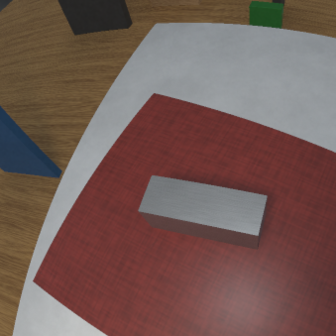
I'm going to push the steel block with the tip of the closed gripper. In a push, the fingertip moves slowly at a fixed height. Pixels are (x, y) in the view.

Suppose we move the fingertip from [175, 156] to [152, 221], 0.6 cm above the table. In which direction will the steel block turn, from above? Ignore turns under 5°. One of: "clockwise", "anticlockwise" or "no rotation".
anticlockwise
